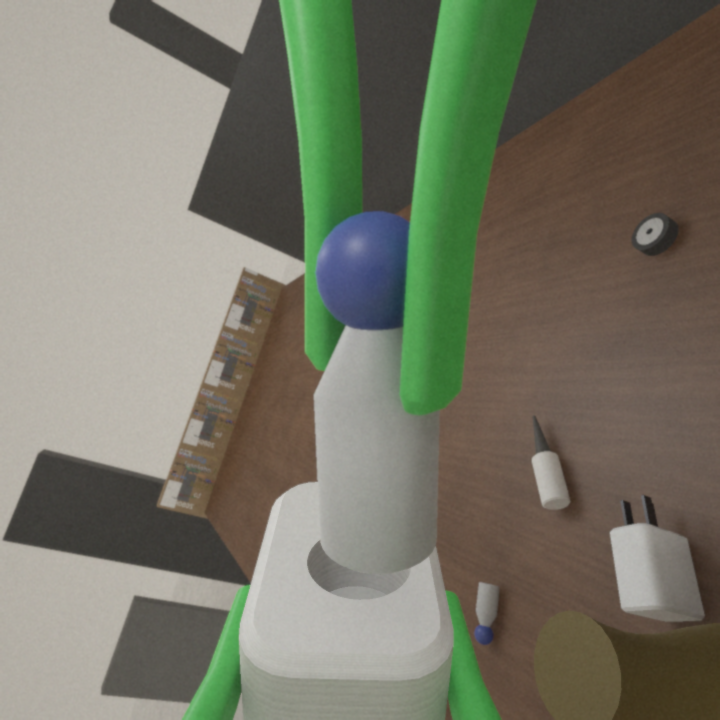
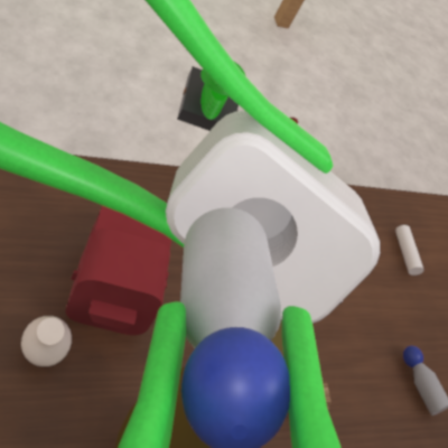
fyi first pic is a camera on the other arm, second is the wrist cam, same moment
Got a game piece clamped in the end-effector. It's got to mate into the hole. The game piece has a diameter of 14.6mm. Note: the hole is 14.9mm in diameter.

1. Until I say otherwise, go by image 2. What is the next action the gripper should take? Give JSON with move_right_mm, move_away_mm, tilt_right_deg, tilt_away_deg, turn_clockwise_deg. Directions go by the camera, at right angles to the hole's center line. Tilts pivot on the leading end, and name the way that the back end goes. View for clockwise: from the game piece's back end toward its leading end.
{"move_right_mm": 6.1, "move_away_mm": 2.3, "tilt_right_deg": -4, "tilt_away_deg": 0, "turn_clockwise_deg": 0}
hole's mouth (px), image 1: (359, 560)
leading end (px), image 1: (378, 538)
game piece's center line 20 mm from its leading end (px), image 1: (376, 388)
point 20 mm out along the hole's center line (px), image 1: (364, 433)
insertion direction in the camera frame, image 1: [-0.03, 0.95, 0.31]
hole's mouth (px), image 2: (258, 233)
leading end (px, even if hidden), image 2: (225, 245)
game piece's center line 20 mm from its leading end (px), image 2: (231, 317)
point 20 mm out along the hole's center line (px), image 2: (261, 297)
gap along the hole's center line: 8.5 mm
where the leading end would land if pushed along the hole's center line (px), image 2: (227, 222)
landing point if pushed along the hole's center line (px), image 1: (375, 592)
